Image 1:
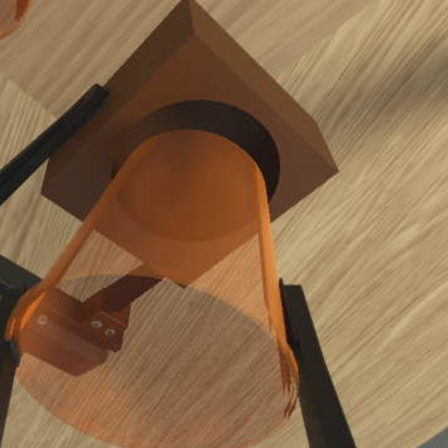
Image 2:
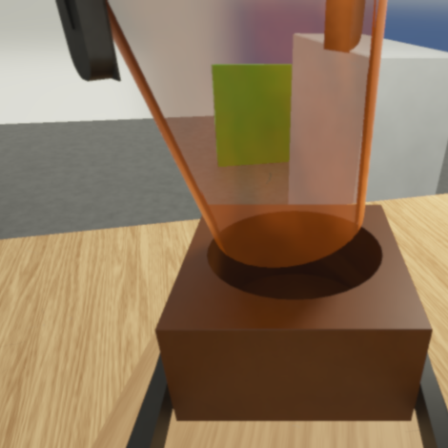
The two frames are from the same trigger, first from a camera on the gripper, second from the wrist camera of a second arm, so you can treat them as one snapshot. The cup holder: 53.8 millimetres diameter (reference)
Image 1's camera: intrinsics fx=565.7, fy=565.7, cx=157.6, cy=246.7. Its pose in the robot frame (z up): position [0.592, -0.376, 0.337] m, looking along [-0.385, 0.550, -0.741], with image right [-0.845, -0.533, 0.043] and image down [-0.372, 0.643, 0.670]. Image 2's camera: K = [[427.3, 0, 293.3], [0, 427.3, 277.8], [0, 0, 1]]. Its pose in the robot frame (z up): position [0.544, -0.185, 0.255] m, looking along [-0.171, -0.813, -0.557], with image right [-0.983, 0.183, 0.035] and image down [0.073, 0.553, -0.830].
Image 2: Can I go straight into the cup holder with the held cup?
Not yet. Tilt the held cup's tail end 8° right and 8° to the far side, pivoting on its leading end. Then slide it straight in.

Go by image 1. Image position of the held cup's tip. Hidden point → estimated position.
[192, 194]

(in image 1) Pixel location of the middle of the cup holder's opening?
[195, 177]

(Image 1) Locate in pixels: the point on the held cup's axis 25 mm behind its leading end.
[178, 247]

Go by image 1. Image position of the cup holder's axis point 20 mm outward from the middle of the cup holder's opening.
[200, 216]

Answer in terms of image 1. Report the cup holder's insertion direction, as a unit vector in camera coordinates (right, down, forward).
[-0.02, -0.65, 0.76]

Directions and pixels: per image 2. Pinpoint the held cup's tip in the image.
[287, 217]

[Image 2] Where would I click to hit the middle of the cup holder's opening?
[294, 247]

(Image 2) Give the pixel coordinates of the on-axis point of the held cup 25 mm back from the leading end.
[273, 136]

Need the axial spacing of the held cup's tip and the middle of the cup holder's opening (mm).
10.5 mm

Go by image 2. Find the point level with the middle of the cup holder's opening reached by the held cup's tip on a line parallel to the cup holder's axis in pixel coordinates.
[288, 248]

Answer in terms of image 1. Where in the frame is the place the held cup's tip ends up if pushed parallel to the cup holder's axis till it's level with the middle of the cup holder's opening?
[190, 175]
